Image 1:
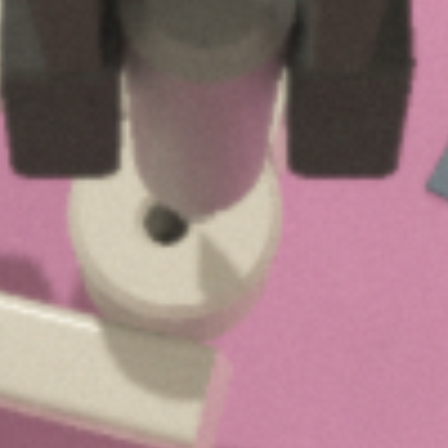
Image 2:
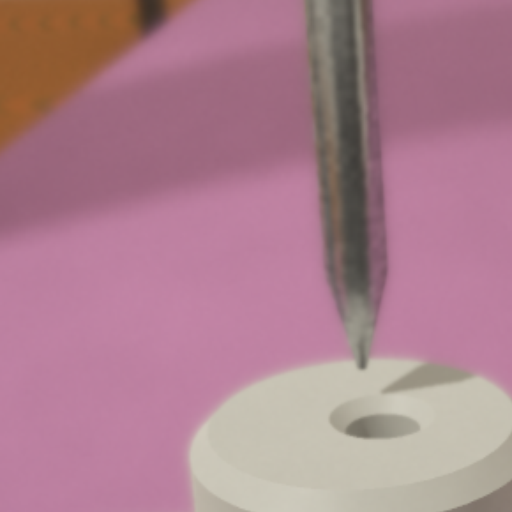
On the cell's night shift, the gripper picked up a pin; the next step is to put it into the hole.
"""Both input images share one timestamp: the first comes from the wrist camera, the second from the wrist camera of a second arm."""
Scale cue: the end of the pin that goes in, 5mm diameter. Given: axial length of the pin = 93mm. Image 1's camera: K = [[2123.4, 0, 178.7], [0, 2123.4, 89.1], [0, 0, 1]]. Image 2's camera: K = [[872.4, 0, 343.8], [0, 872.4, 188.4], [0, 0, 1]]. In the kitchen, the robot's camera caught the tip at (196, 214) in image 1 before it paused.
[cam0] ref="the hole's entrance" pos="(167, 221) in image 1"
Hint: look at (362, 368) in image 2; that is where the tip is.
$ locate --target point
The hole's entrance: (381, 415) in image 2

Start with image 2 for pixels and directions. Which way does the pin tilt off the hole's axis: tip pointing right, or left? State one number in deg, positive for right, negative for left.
0

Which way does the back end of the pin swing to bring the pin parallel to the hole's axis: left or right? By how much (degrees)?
0 degrees

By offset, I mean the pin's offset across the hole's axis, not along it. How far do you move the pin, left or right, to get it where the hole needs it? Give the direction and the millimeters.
1.2 mm right

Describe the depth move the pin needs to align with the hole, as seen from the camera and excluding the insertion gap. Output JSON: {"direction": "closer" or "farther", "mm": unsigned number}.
{"direction": "closer", "mm": 3.2}

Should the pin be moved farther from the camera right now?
No
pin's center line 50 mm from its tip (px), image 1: (200, 118)
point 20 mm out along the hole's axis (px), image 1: (166, 188)
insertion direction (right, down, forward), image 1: [0.00, 0.23, 0.97]
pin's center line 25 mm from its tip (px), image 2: (340, 33)
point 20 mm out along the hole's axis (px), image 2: (365, 141)
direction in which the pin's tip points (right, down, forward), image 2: [0.06, 0.98, 0.16]
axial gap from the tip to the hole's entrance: 2.4 mm
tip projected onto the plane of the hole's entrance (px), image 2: (364, 398)
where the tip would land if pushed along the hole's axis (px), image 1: (196, 218)
